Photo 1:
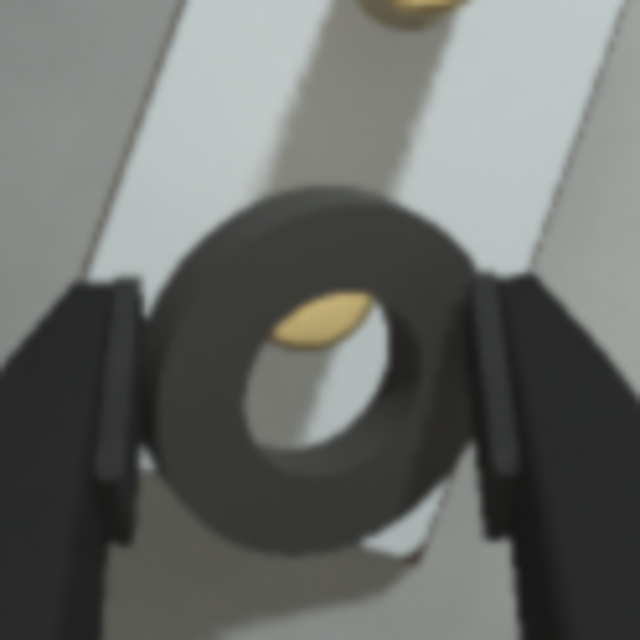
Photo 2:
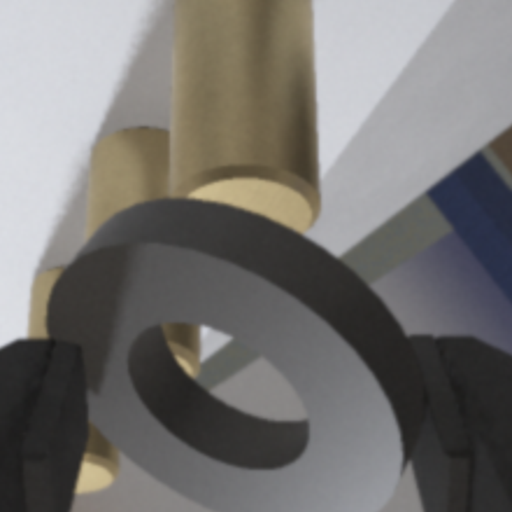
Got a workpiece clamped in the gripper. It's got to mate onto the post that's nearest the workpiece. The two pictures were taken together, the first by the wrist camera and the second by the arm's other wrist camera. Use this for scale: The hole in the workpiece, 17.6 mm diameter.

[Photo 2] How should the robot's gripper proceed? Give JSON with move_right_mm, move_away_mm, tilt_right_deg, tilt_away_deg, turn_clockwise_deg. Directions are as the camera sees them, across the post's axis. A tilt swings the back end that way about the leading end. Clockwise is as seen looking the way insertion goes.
{"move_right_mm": -0.2, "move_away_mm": 5.8, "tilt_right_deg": 26, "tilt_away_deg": 15, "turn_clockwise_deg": 0}
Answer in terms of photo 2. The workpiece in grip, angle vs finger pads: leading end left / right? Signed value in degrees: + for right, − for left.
26
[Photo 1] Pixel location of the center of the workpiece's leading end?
(304, 361)
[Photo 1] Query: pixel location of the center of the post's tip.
(306, 280)
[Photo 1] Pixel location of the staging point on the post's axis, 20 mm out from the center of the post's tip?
(306, 302)
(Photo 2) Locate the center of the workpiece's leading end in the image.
(248, 350)
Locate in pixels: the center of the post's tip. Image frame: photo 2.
(244, 217)
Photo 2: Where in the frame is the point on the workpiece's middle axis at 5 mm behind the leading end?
(223, 389)
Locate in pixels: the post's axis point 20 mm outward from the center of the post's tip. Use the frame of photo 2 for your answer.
(245, 399)
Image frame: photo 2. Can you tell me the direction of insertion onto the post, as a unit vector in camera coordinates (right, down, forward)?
[-0.02, -0.88, 0.47]
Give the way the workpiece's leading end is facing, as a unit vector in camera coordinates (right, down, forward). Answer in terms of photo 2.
[0.42, -0.66, 0.62]
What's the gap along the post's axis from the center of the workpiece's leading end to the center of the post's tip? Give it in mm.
17.9 mm
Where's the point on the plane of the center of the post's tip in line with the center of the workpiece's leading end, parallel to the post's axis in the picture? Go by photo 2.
(247, 184)
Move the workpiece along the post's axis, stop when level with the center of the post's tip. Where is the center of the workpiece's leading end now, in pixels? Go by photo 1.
(304, 335)
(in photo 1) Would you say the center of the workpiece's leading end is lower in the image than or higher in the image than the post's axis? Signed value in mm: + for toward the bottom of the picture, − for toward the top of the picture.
5.8
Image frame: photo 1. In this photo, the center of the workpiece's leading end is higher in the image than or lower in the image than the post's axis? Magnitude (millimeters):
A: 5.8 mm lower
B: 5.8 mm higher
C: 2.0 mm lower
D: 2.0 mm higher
A
